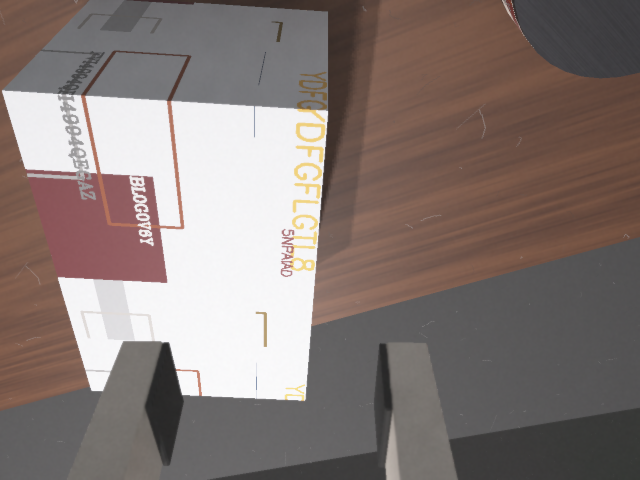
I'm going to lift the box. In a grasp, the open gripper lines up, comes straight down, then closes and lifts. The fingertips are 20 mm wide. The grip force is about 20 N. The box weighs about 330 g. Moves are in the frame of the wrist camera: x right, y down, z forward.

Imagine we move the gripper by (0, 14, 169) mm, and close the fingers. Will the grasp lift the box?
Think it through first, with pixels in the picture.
Open fingertips: (260, 323) and (344, 324)
Their height above the table: 56 mm
Way in: a finger hits the box at (254, 393).
Answer: No.

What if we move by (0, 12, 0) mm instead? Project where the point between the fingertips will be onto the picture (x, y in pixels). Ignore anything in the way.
(276, 428)

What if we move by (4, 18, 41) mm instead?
(302, 403)

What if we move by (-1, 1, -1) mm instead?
(272, 380)

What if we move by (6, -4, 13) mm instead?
(305, 344)
